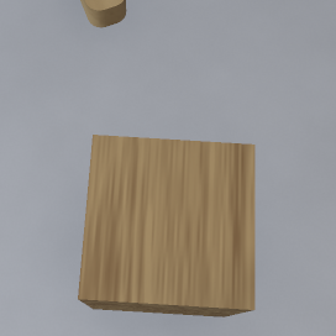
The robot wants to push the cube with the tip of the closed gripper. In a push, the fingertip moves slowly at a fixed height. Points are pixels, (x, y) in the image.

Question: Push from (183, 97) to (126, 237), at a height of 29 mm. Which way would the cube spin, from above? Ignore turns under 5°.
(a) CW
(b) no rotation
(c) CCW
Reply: c
